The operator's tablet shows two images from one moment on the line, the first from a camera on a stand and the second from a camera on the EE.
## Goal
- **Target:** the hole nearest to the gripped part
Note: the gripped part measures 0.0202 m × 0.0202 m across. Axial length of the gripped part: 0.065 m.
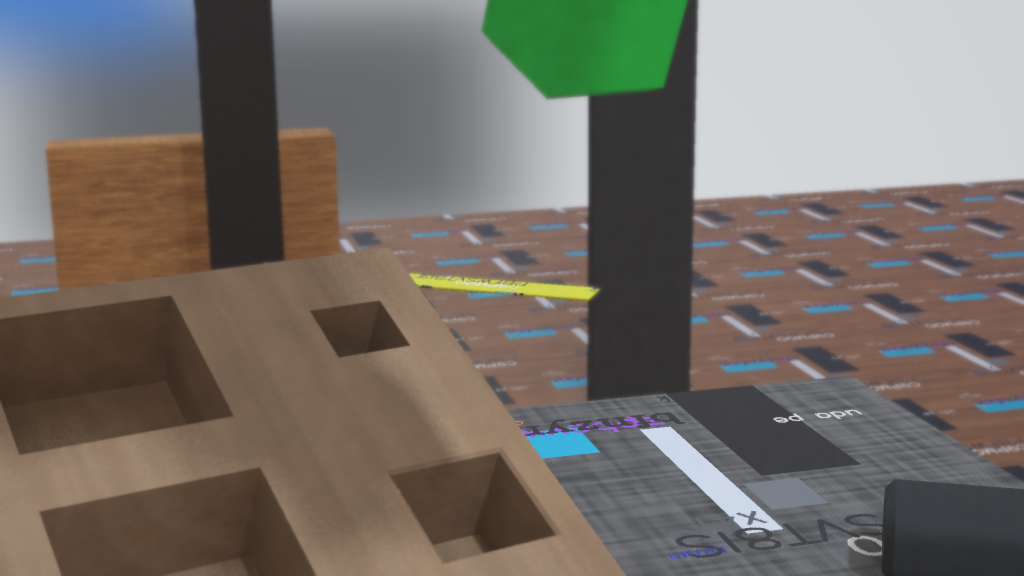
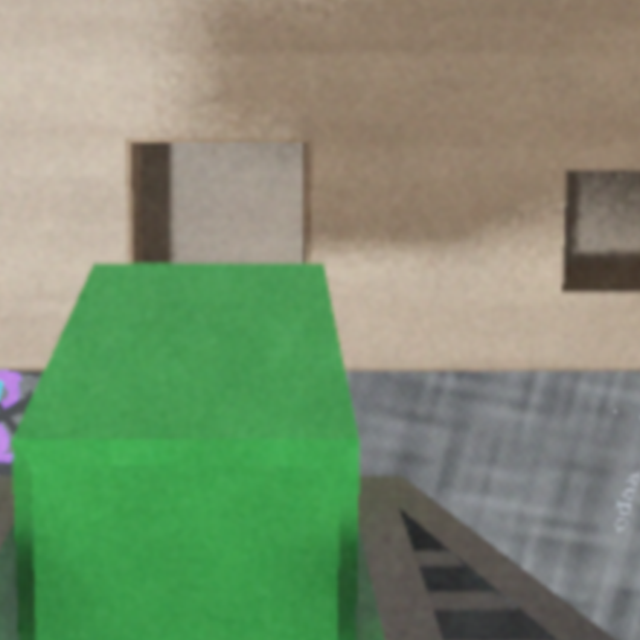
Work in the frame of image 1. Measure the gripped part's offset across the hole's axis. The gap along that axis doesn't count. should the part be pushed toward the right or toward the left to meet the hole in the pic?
toward the right

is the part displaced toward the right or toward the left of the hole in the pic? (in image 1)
toward the left
